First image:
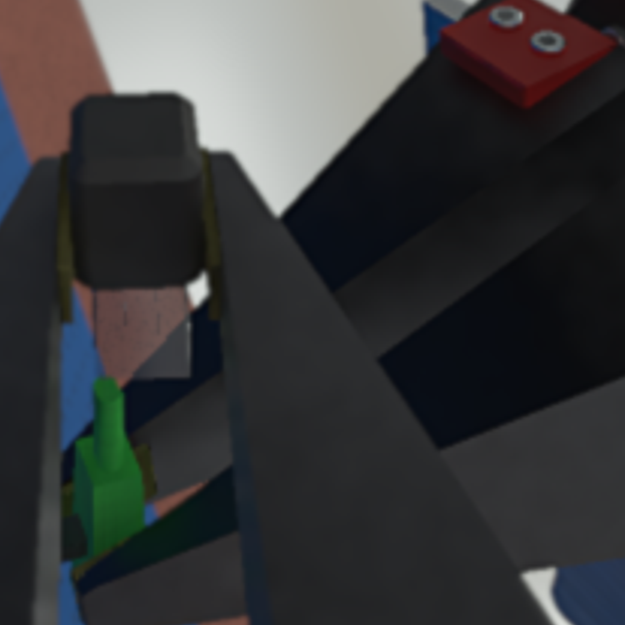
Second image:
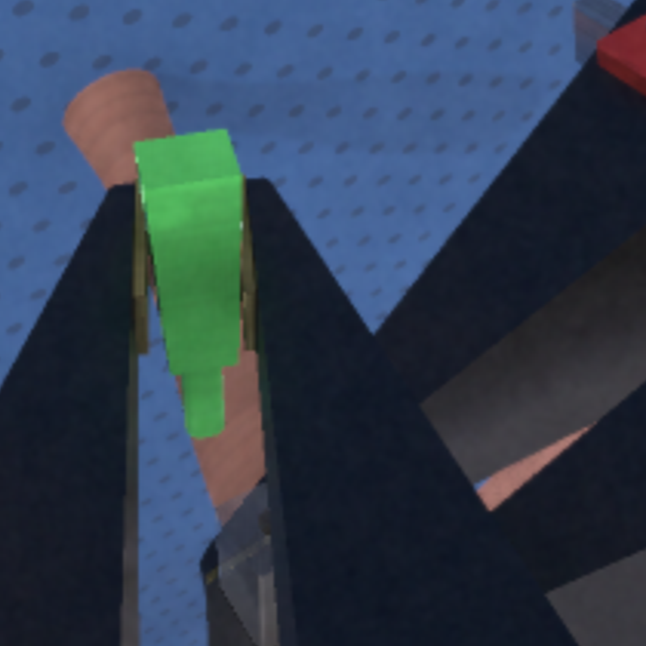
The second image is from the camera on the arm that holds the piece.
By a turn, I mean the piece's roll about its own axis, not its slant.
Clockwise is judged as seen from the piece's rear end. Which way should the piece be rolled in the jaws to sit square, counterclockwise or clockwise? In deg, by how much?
8 degrees clockwise
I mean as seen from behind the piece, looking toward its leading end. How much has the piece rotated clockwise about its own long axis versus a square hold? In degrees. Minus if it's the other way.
-8
